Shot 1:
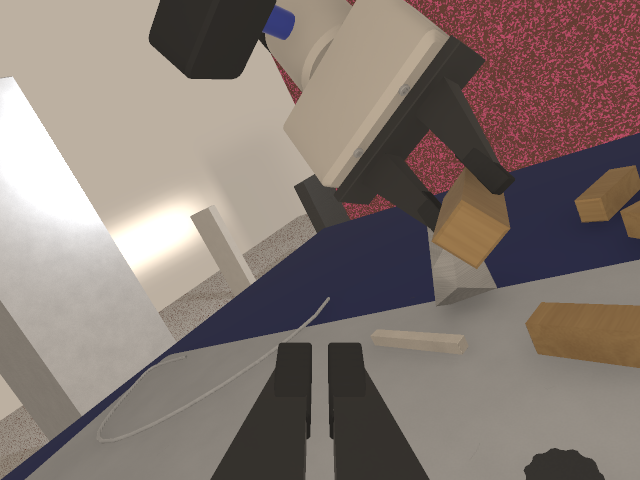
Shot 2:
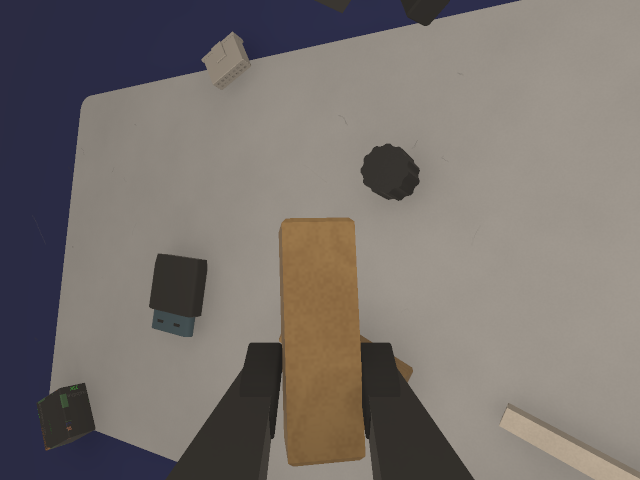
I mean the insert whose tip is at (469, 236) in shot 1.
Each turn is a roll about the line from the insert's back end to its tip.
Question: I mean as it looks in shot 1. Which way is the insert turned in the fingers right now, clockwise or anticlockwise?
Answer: Anticlockwise
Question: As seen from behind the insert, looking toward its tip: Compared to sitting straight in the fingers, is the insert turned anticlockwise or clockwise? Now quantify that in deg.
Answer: 7.9° clockwise
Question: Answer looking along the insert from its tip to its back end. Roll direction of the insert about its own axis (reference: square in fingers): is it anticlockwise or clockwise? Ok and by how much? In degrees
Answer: 7.9° anticlockwise
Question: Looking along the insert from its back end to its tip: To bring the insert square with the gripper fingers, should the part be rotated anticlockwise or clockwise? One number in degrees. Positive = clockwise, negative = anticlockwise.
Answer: -7.9
